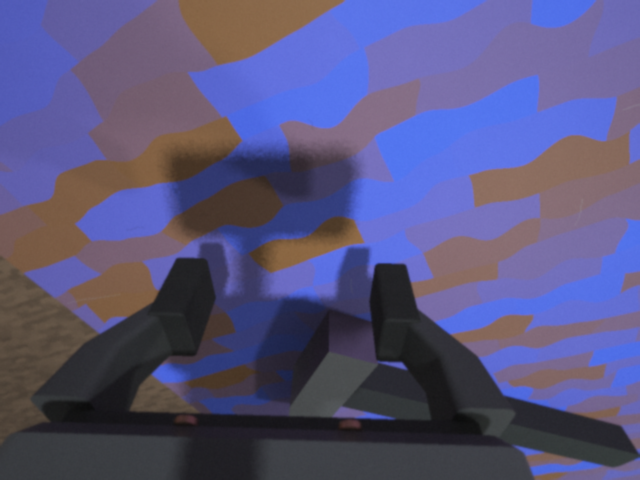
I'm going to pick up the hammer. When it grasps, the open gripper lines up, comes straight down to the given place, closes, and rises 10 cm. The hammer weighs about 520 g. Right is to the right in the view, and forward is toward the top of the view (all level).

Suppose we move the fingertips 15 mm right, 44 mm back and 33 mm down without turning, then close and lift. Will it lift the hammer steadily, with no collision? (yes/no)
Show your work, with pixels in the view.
Open fingertips: (274, 297) and (386, 300)
Their height above the table: 7 mm
Way in: clear.
Between the pads: nothing. They close 7 mm to the side of it.
Answer: no

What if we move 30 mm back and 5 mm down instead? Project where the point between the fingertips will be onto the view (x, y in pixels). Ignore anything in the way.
(296, 325)

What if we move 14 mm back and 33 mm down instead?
(299, 252)

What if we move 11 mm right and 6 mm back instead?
(323, 293)

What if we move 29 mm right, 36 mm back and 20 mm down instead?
(363, 309)

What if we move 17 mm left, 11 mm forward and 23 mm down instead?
(250, 218)

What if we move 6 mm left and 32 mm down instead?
(285, 228)

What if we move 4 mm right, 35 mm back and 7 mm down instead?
(305, 327)

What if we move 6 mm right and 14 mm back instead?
(309, 308)
